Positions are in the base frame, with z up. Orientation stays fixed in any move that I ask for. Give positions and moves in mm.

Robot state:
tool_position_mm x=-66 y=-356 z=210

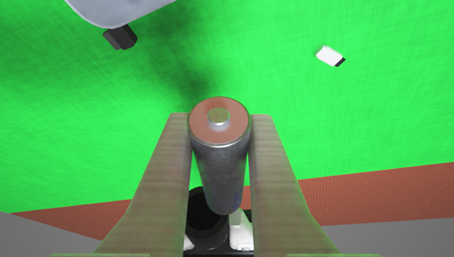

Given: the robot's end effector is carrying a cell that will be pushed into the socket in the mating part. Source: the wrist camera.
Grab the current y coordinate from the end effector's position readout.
-356 mm
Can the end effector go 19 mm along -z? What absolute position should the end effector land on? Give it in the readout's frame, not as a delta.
x=-66 y=-356 z=191
